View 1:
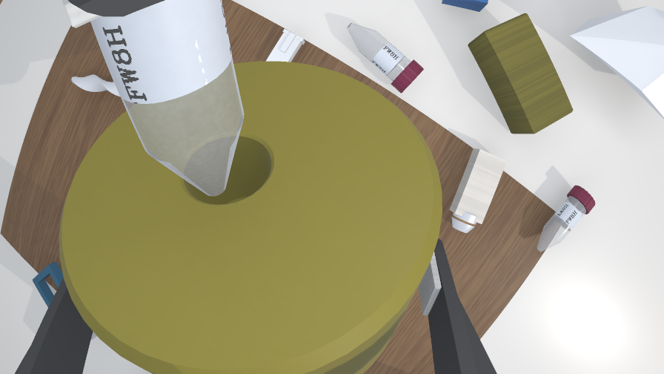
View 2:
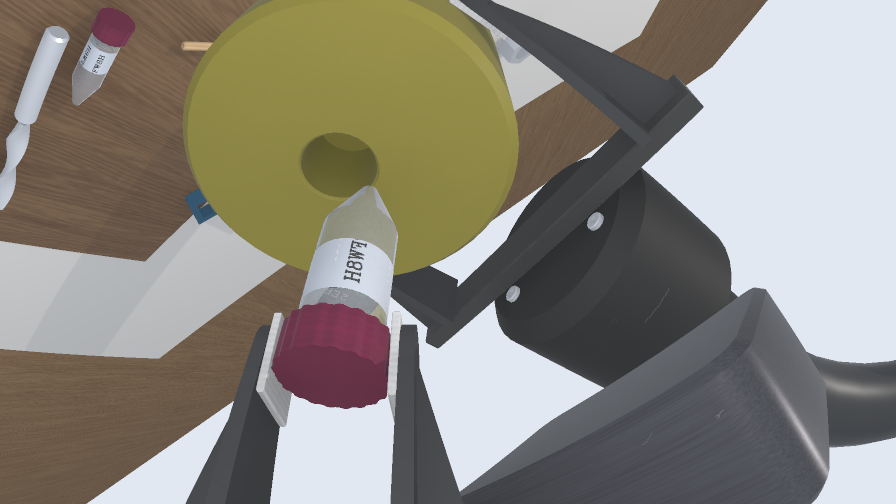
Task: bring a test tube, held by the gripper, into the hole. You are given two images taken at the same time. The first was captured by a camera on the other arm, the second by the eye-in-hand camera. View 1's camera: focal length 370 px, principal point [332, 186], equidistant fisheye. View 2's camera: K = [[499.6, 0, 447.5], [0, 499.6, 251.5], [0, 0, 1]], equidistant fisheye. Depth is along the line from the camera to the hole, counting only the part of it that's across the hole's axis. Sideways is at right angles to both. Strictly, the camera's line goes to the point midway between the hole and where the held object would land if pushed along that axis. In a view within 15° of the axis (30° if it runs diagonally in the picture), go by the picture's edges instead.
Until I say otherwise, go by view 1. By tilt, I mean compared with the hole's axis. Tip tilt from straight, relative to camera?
2° toward the camera.

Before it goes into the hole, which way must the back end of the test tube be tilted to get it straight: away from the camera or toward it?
The back end must be tilted 2° toward the camera.

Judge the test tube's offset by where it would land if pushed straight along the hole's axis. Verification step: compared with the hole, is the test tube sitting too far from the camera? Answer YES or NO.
NO

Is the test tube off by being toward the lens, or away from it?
Toward the lens, 7.5 mm.

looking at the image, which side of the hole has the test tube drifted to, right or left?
left

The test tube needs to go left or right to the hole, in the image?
Right

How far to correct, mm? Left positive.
-3.1 mm
